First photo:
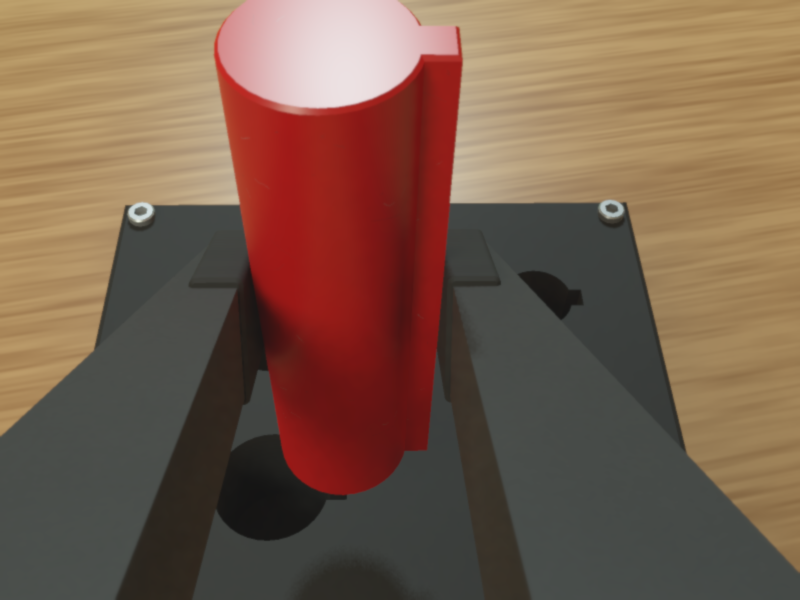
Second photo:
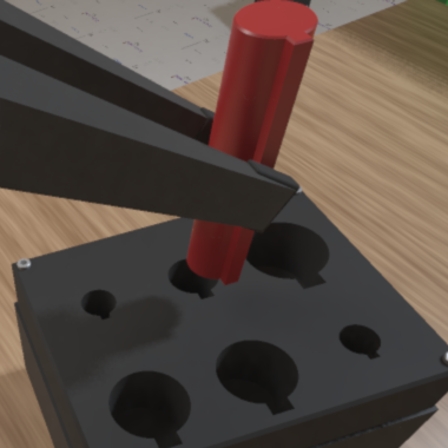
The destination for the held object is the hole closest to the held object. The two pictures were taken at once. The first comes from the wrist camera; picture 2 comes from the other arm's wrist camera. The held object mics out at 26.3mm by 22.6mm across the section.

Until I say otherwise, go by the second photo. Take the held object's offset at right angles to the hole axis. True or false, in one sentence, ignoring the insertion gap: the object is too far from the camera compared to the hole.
False, it is not too far from the camera.
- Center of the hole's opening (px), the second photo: (193,275)
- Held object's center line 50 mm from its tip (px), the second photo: (243,145)
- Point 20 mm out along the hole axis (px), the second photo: (200,240)
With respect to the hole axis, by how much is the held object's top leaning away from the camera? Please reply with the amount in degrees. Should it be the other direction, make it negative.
0
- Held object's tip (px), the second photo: (214,260)
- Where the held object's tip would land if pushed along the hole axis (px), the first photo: (347,491)
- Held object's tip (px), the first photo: (344,438)
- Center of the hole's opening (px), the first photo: (271,485)
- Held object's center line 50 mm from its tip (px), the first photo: (334,263)
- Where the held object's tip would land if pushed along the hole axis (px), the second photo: (204,298)
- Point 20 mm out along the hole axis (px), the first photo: (261,437)
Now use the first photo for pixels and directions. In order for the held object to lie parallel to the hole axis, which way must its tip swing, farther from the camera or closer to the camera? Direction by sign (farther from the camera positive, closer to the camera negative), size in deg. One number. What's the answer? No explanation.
0
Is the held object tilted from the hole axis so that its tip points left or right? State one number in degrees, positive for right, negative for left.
0
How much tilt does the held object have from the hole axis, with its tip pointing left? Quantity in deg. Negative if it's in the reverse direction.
0
